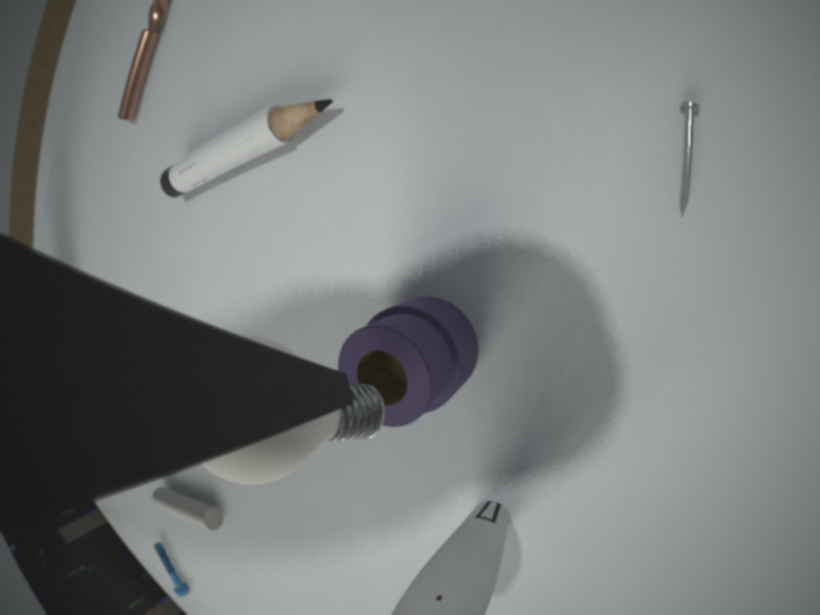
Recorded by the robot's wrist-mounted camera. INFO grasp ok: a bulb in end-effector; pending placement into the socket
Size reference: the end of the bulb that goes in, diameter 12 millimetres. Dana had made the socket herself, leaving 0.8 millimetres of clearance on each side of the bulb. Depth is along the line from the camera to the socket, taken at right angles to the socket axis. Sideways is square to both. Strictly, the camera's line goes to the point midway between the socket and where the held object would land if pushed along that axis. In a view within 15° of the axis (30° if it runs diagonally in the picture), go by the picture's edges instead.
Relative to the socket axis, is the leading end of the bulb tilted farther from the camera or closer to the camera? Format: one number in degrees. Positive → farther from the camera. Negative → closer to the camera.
-3

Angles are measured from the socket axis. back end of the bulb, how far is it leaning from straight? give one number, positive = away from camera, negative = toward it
+3°

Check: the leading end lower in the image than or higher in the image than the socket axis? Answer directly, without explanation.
lower

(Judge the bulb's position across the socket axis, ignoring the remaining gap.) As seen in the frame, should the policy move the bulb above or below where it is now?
Above
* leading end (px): x=367, y=411
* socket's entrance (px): x=381, y=378
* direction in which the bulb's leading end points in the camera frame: [0.68, 0.16, 0.71]
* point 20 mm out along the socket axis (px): x=329, y=412
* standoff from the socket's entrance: 9.4 mm
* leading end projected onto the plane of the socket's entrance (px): x=388, y=395
